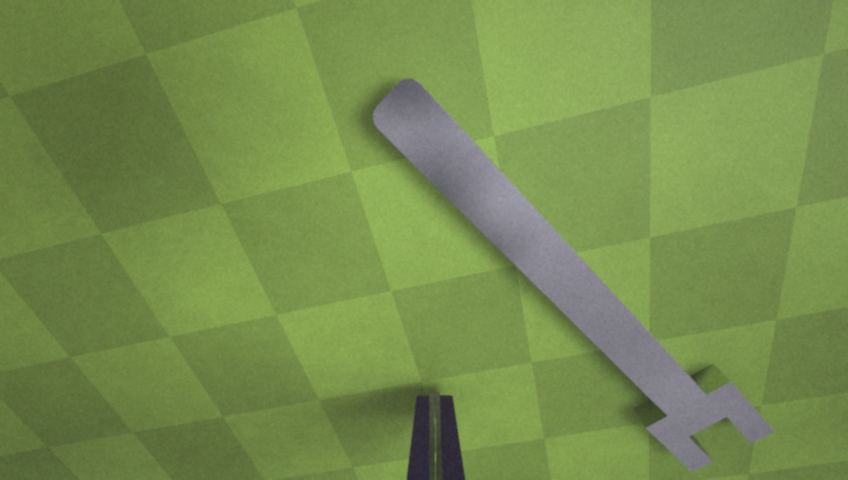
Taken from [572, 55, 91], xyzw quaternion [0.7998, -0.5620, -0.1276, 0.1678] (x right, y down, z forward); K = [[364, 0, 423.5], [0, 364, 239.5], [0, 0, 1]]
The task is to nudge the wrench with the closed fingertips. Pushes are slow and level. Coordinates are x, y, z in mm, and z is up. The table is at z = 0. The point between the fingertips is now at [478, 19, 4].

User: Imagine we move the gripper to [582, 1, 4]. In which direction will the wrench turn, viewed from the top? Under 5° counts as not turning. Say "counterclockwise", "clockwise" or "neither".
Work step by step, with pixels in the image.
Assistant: The push goes from [434, 409] to [671, 122].
In the image, it goes mostly up.
The center of mass is at [606, 320].
The push's line passes left of the center of mass.
Pushing up, left of the center of mass, turns it clockwise.
Answer: clockwise
